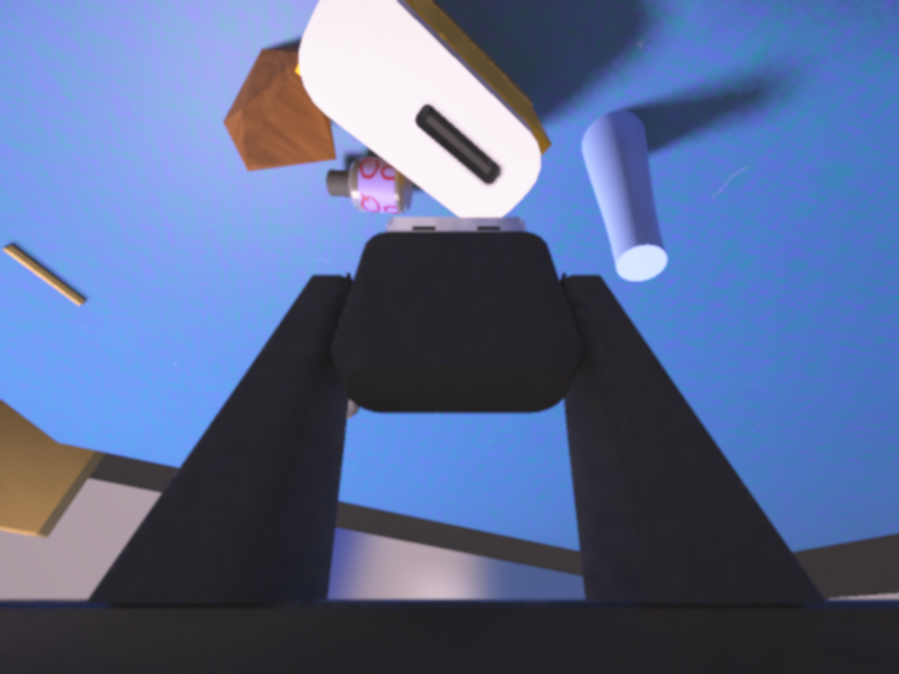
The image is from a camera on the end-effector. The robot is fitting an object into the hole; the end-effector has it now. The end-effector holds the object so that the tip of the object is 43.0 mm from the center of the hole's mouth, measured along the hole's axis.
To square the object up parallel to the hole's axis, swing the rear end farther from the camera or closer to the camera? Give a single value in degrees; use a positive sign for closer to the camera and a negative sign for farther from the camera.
0

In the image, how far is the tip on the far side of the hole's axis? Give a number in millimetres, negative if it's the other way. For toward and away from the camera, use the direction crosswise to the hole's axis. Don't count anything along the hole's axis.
2.7

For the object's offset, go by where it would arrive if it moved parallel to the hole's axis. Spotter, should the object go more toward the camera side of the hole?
Yes

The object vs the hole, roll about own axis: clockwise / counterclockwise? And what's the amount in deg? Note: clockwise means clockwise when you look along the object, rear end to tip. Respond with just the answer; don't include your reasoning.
Counterclockwise, 39°

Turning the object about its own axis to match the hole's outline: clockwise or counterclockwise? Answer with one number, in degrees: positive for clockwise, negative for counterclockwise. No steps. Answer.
39
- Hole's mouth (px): (459, 146)
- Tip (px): (456, 230)
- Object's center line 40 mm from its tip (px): (456, 376)
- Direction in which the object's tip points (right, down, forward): [0.00, -0.68, 0.74]
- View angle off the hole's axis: 17°
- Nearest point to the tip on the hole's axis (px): (461, 218)
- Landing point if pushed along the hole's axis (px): (455, 156)
